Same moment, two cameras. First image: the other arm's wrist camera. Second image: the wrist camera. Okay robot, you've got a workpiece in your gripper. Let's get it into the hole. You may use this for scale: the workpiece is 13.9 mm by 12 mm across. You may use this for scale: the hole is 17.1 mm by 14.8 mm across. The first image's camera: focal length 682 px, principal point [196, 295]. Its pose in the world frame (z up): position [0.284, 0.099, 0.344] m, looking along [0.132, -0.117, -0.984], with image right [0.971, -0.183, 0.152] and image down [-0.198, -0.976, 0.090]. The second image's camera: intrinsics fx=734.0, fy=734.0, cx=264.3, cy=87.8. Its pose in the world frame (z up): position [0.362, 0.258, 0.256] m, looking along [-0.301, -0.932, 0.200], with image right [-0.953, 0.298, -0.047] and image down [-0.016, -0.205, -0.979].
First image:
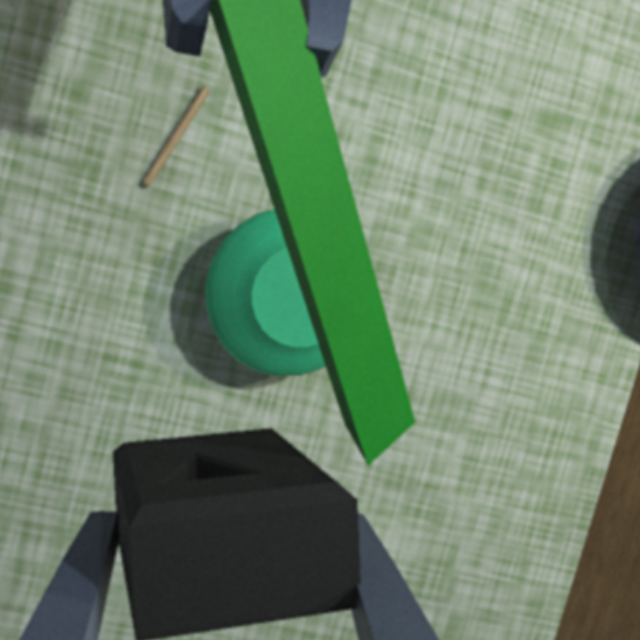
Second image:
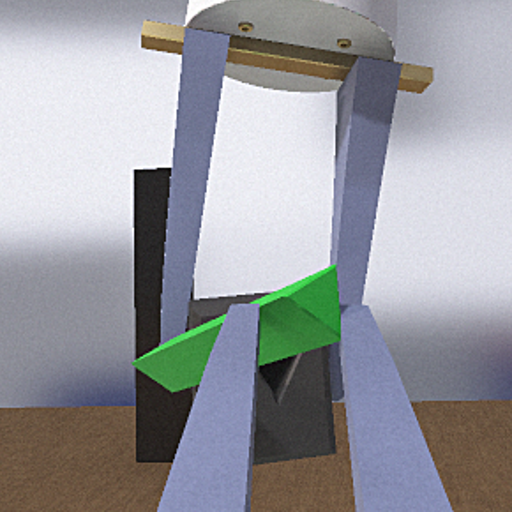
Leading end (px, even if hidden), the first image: [376, 438]
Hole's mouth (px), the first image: [205, 468]
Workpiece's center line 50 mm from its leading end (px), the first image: [301, 196]
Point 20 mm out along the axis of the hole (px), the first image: [200, 362]
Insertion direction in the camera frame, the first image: [0.05, 1.00, 0.06]
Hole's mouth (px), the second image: [275, 363]
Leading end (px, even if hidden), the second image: [158, 364]
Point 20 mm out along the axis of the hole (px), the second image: [289, 379]
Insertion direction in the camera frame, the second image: [-0.16, 0.17, 0.97]
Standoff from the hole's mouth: 3.4 mm
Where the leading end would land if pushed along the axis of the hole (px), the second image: [158, 362]
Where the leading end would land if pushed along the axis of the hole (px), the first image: [376, 456]

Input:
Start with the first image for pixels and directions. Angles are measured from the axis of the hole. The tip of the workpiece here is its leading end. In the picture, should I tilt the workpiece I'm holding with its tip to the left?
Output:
Yes

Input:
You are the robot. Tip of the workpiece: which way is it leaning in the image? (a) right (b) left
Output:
a

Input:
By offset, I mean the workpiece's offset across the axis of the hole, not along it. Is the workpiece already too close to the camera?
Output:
No

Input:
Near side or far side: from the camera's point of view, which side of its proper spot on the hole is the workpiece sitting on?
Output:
Far side

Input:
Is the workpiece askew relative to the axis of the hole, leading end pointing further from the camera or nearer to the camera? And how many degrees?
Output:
Further, 22 deg

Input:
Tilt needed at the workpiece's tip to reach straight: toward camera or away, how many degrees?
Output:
Toward, 22°

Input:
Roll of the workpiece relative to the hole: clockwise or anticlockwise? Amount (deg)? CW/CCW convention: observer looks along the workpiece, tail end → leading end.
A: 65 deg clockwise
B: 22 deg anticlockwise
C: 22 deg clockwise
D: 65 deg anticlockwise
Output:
B

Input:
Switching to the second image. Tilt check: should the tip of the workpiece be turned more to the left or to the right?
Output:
right

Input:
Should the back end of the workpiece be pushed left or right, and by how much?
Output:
Left, 19°

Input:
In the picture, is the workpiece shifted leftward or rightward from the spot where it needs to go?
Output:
It's shifted leftward.
